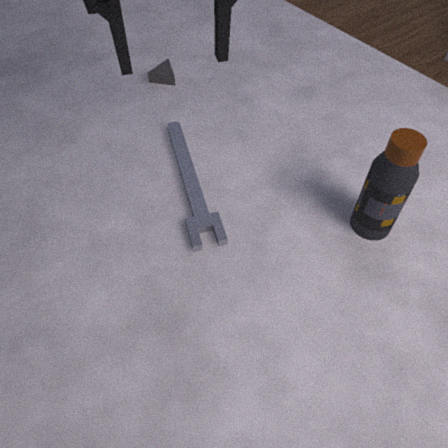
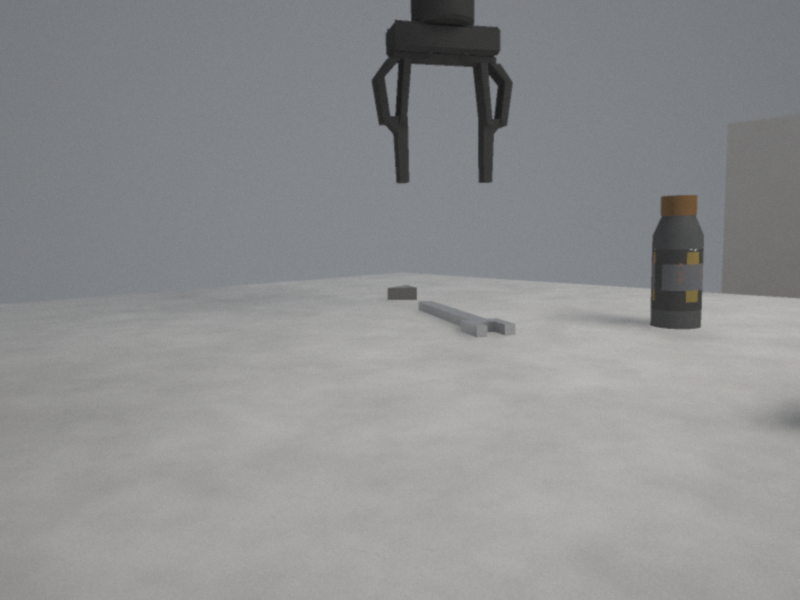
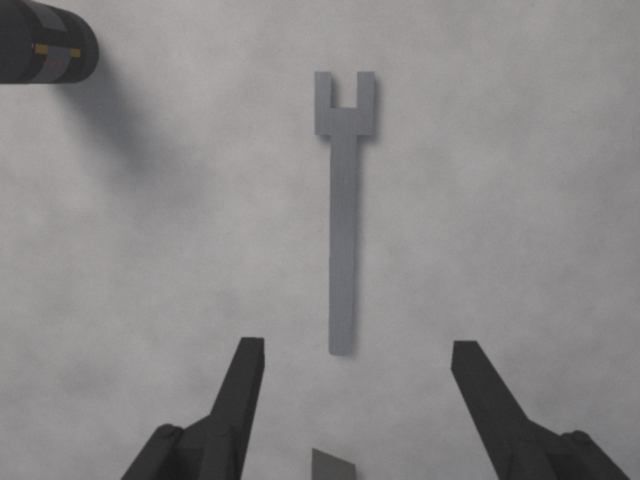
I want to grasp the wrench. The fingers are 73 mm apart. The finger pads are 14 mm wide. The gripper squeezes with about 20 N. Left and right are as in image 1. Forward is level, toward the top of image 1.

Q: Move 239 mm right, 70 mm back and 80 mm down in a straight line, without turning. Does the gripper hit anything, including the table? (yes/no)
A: yes
